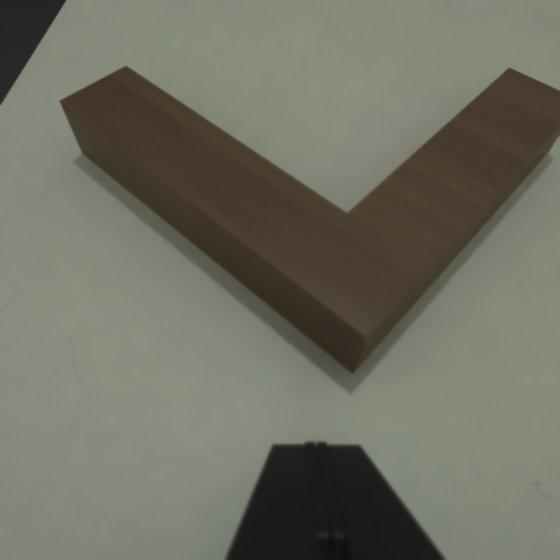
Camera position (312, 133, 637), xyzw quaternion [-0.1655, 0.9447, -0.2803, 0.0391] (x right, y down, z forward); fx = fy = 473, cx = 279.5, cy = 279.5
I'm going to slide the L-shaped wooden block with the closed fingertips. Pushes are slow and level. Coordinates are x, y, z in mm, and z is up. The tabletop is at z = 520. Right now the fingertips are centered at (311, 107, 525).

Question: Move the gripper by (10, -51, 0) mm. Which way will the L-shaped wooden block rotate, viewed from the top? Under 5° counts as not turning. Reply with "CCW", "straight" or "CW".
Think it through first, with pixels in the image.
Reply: The push goes from (315, 458) to (335, 270).
In the image, it goes mostly up.
The center of mass is at (330, 190). Projected to the push's height, it's at (328, 202).
The push's line passes right of the center of mass.
Pushing up, right of the center of mass, turns it counterclockwise.
Answer: CCW
